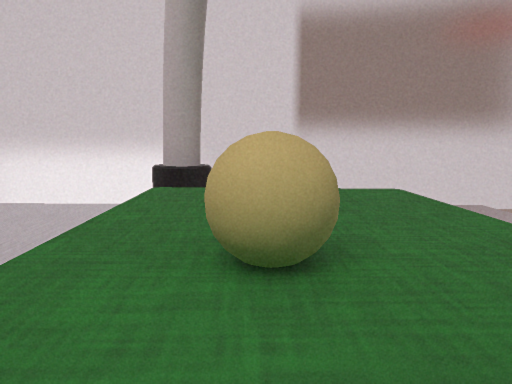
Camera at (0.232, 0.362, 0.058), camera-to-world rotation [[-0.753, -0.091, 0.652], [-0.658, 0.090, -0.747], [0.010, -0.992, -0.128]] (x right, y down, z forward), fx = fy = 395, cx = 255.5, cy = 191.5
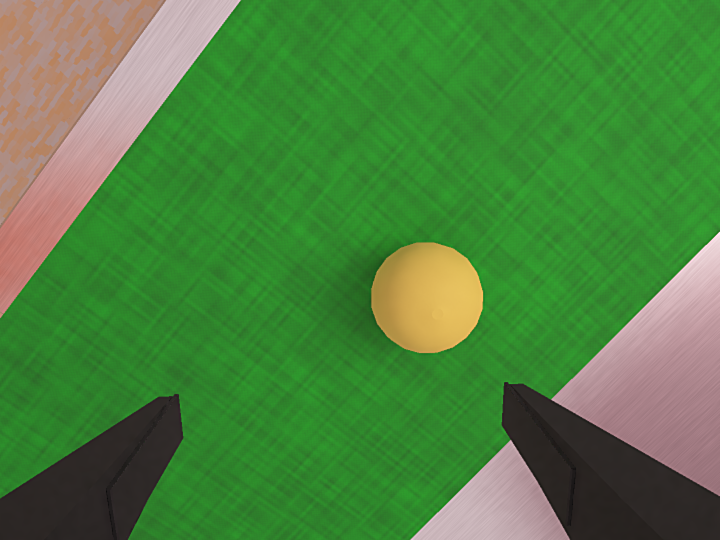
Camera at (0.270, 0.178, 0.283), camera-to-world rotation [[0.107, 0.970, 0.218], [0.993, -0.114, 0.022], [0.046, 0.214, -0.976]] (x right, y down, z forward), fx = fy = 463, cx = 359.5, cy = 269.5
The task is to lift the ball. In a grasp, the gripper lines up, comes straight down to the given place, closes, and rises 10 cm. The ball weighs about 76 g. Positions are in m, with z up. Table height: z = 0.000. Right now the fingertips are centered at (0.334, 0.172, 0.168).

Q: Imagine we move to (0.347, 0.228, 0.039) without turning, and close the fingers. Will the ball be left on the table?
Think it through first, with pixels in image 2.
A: Open fingertips: (366, 302) and (521, 298)
Their height above the table: 0.039 m
Way in: clear.
The fingers overlap it by 0.024 m from their tips.
Width at the pads: 0.059 m
Once gripped, the pads press on it about 10° from head-on.
Weight: about 76 g
Center of mass: (426, 297), 0.001 m horizontally from the middle of where it's gripped
The pads can hold that.
Answer: No.

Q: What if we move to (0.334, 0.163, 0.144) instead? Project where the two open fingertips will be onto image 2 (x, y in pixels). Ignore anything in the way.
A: (177, 380) and (447, 371)

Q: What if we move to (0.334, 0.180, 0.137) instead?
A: (236, 363) and (493, 355)

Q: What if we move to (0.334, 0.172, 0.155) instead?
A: (196, 391) and (486, 381)

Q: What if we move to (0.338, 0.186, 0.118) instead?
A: (263, 351) and (491, 344)

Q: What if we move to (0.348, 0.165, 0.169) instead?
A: (162, 466) and (477, 453)

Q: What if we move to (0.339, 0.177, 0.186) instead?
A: (183, 473) and (549, 457)

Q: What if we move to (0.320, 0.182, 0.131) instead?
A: (237, 317) and (490, 310)

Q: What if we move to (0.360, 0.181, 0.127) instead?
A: (256, 420) and (490, 411)
